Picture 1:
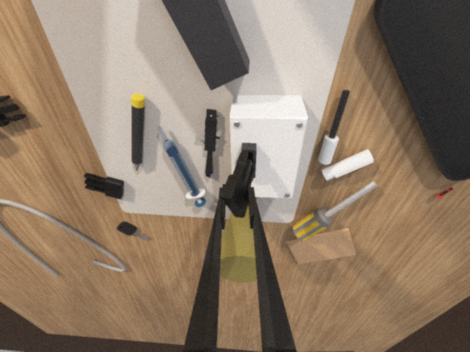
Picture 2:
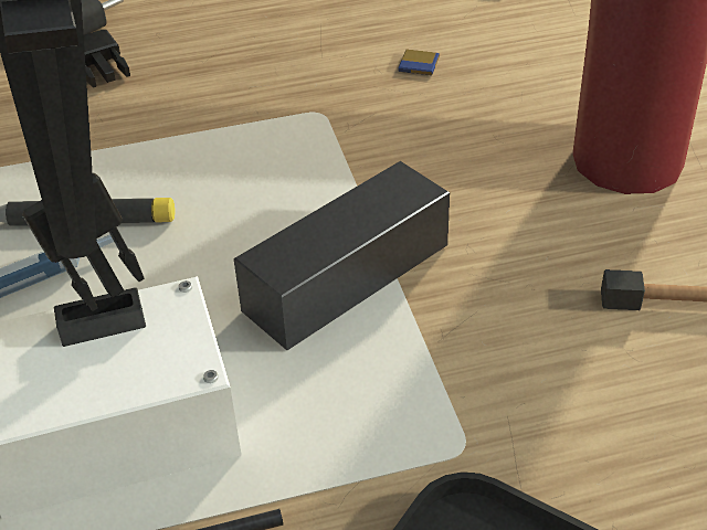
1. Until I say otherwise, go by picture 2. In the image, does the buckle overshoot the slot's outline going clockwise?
No.

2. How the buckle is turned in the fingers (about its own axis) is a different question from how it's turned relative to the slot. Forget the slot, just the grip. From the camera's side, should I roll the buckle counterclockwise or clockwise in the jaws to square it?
clockwise

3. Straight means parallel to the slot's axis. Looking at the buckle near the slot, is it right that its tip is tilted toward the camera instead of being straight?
Yes

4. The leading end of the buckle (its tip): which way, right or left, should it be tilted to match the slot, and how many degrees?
Left, 13°

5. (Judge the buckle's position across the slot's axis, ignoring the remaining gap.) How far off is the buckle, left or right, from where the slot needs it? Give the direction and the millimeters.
8 mm right
